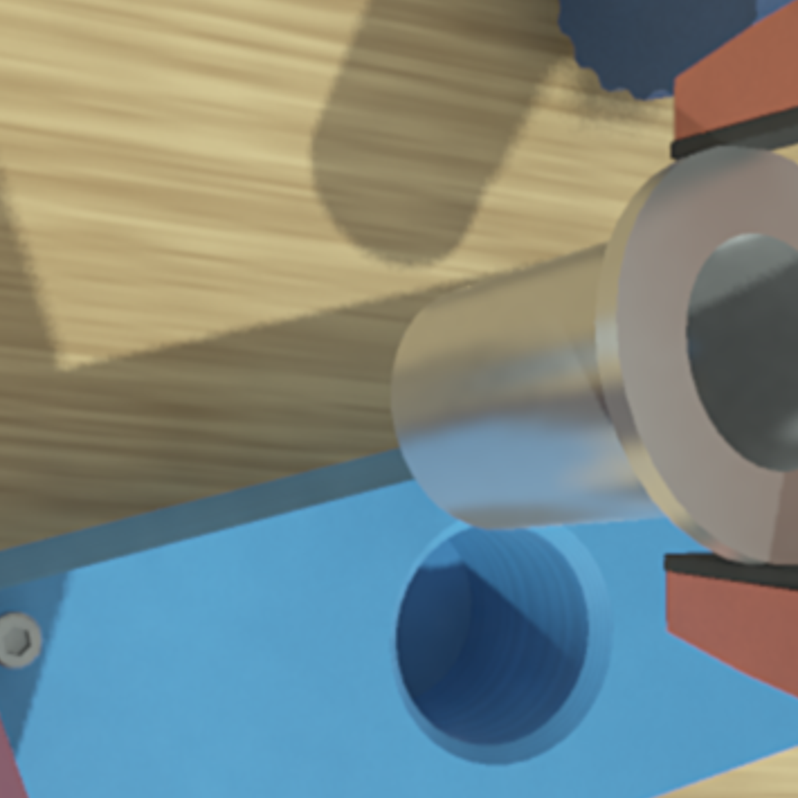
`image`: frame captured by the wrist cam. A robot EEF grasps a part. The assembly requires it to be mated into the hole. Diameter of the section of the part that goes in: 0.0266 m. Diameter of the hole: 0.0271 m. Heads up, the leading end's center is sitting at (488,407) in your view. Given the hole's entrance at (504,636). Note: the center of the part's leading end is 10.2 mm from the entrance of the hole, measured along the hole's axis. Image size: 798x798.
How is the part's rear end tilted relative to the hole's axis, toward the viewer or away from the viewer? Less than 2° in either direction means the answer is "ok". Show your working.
Leading end at (488,407)
30 mm back along its center line: (751,355)
If it were straight, that would be at (715,398)
The difference has a component of 36.4 px away from the viewer
At about 9.6 px/mm, that's 36.4 / 9.6 = 3.8 mm
Its rear end leans asin(3.8 / 30) = 7° that way, so its leading end points toward the viewer
So: away
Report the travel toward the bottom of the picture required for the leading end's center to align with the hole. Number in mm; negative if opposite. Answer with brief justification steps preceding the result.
Leading end at (488,407), hole at (504,636)
Gap along the axis ≈ 10.2 mm
Pushed straight in, it lands at (432,410)
Its miss has a component of 218.0 px toward the top of the picture
Scale that way ≈ 8.46 px/mm
Offset = 218.0 / 8.46 = 25.8 mm
So: 25.8
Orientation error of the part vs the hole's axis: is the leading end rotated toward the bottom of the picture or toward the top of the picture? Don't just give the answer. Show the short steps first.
Leading end at (488,407)
30 mm back along its center line: (751,355)
If it were straight, that would be at (715,398)
The difference has a component of 48.1 px toward the top of the picture
At about 11.73 px/mm, that's 48.1 / 11.73 = 4.1 mm
Its rear end leans asin(4.1 / 30) = 8° that way, so its leading end points toward the bottom of the picture
So: down
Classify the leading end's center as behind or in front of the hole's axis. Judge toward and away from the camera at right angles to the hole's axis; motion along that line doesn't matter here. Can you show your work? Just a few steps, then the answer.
Leading end at (488,407), hole at (504,636)
Gap along the axis ≈ 10.2 mm
Pushed straight in, it lands at (432,410)
Its miss has a component of 95.3 px toward the viewer
Scale that way ≈ 7.36 px/mm
Offset = 95.3 / 7.36 = 12.9 mm
So: in front
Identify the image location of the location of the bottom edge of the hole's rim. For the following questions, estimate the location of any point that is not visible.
(492,749)
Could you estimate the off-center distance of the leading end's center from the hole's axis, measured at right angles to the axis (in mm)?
28.8 mm
